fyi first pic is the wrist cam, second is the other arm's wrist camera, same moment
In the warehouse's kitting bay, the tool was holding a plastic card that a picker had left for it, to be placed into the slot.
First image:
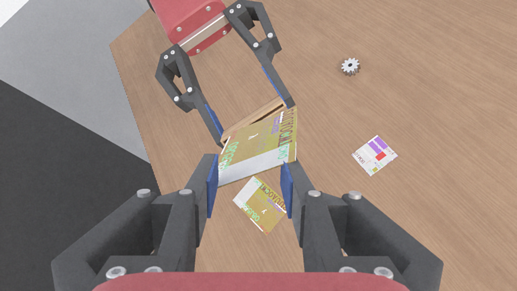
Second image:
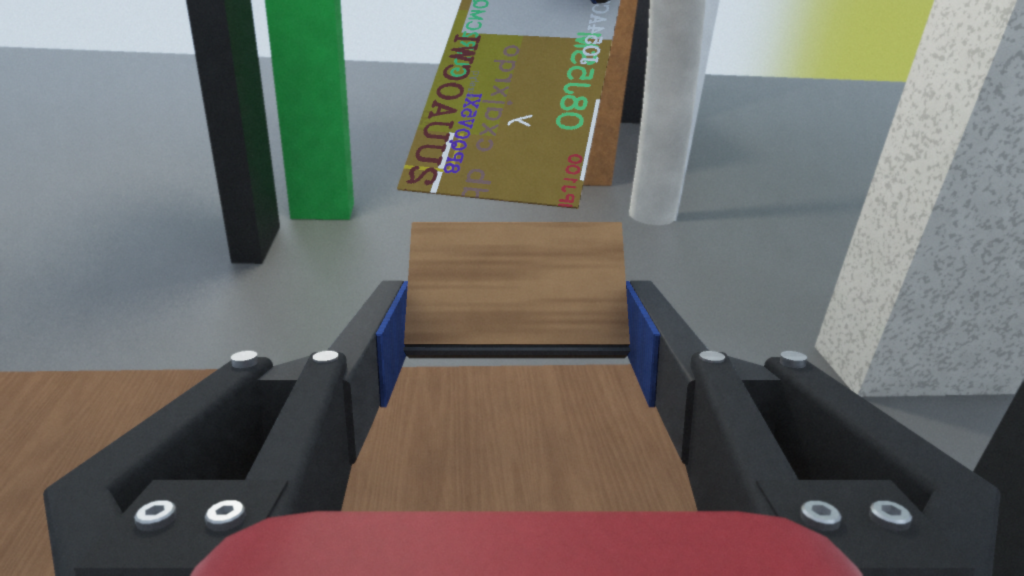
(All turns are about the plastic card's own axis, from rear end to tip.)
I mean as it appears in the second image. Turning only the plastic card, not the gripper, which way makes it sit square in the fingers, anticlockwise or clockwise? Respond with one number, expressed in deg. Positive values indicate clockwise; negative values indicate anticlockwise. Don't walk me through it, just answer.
-26
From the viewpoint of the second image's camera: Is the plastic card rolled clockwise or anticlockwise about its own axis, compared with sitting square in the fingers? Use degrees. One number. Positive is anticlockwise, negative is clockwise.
-26
